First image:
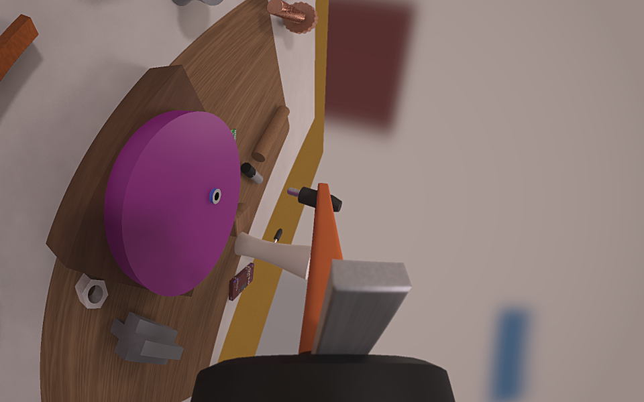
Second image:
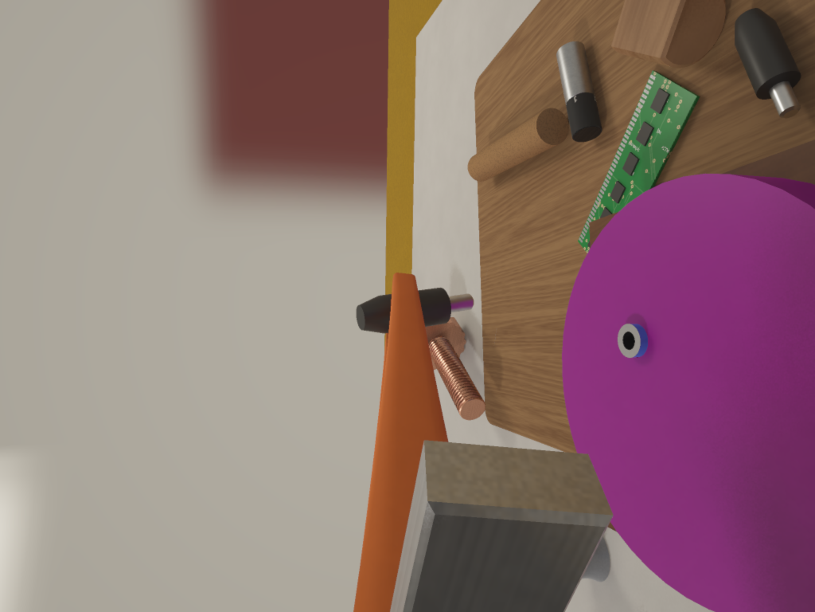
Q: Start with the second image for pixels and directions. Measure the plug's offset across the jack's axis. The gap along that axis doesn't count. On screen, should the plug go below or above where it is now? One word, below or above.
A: below
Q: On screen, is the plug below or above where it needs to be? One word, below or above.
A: above
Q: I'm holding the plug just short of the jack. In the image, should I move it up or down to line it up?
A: down
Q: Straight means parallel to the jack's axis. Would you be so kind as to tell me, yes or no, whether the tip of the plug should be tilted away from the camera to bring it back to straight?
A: No
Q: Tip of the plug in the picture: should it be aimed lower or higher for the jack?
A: lower
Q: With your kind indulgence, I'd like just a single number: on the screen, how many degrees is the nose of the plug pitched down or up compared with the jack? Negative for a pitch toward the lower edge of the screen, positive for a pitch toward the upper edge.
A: +7°
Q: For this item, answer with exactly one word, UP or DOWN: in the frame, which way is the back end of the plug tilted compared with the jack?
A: DOWN
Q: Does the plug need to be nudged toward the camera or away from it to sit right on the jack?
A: Toward it
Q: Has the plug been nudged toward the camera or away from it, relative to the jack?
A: Away from it
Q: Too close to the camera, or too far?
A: Too far.
